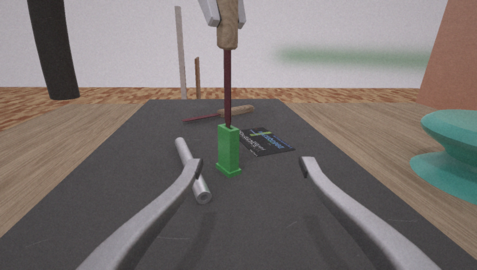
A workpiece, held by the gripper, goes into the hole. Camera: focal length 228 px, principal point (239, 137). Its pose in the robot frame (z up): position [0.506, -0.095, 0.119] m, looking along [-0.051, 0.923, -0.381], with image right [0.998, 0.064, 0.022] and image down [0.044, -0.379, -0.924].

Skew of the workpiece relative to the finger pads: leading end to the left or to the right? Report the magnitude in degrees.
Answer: Right, 4°

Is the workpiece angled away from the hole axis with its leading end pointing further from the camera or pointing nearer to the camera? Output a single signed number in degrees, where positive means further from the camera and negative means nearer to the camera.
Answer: 5

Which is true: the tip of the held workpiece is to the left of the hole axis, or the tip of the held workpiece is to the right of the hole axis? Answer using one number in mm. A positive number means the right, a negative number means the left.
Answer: -1

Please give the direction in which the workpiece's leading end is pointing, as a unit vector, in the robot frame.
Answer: [0.00, 0.09, -1.00]

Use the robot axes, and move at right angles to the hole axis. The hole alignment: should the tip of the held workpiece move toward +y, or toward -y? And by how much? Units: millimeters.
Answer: Can't tell exactly from this view: somewhere between 4 mm -y and 7 mm +y. A closer look or another angle would help.

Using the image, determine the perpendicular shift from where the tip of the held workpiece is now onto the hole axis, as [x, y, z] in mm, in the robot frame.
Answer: [0.3, 2.1, 0.0]

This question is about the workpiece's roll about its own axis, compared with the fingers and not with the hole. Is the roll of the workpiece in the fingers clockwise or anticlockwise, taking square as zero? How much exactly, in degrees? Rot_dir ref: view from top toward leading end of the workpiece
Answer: Unclear from this view: somewhere between 25° clockwise and 13° anticlockwise. A closer look or another angle would help.

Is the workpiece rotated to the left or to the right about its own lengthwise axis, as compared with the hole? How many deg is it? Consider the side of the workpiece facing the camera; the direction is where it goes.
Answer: Can't tell exactly from this view: probably between 34° left and 4° right. I'd look again from closer, or from another side.

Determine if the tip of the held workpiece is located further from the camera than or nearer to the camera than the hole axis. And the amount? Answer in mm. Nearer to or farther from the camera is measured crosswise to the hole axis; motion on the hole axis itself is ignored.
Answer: Can't tell exactly from this view: somewhere between 9 mm nearer and 3 mm further. A closer look or another angle would help.

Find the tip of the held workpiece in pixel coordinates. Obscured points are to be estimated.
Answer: (227, 127)

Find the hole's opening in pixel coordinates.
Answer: (228, 127)

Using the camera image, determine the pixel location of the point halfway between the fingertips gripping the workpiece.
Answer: (227, 24)

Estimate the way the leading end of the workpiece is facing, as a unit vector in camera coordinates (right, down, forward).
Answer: [-0.02, 0.89, 0.46]

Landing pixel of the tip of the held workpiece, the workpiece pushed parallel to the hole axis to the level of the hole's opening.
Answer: (227, 127)

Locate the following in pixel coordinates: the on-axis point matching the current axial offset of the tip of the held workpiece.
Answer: (228, 126)

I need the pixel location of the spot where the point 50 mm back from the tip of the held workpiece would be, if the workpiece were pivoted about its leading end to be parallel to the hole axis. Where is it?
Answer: (227, 71)
